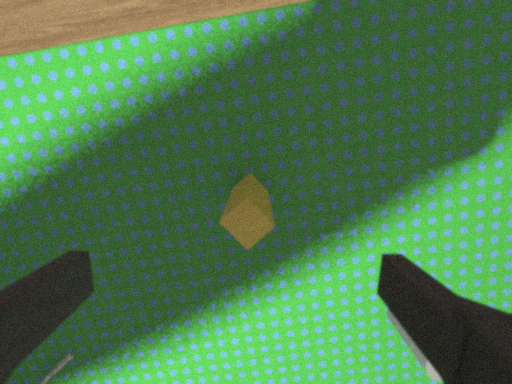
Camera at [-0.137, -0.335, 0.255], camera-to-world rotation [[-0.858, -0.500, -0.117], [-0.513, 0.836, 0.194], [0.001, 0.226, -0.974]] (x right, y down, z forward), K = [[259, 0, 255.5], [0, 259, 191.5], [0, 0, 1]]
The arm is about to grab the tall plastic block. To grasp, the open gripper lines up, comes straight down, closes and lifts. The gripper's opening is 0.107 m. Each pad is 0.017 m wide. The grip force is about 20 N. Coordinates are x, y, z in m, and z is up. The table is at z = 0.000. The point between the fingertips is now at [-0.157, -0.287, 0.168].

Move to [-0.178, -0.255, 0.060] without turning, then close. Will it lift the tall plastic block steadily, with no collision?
No.
